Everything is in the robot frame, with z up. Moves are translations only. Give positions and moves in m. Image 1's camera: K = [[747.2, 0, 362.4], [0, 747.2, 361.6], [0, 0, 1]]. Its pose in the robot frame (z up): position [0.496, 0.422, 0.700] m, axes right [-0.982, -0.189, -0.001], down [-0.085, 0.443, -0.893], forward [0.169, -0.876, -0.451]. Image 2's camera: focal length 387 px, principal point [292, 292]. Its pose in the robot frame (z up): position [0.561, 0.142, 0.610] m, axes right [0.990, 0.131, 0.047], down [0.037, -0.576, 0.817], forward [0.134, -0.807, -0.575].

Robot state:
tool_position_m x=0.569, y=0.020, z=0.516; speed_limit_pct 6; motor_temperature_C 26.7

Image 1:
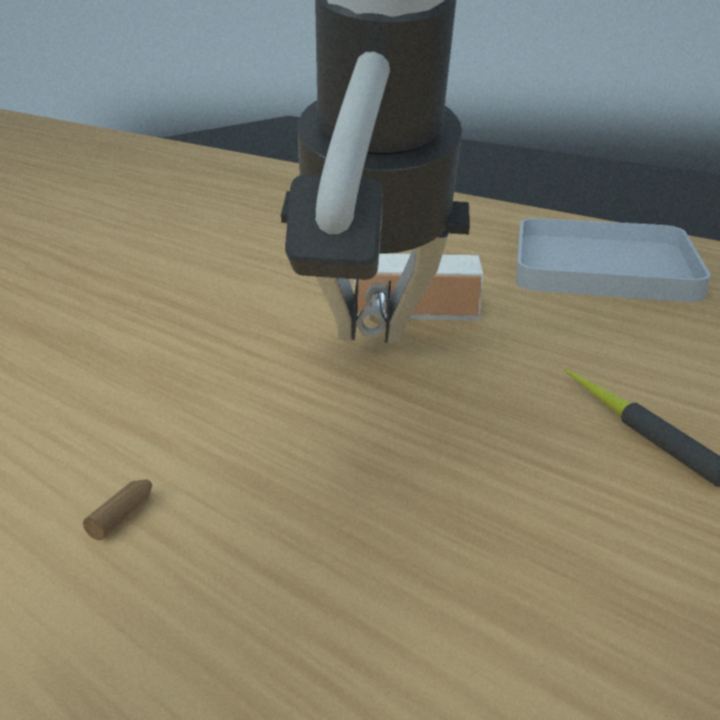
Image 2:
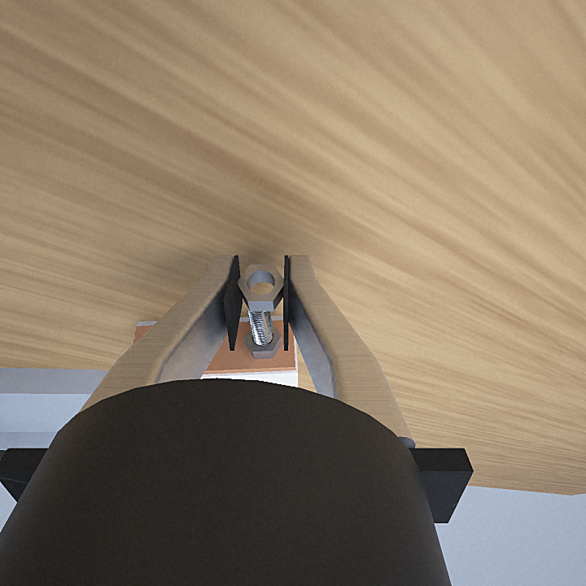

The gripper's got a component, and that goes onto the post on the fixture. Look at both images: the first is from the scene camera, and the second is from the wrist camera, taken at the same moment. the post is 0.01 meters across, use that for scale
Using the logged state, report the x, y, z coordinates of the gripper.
x=0.569, y=0.020, z=0.516

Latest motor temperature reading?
26.7 C

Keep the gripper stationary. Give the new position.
x=0.569, y=0.020, z=0.516
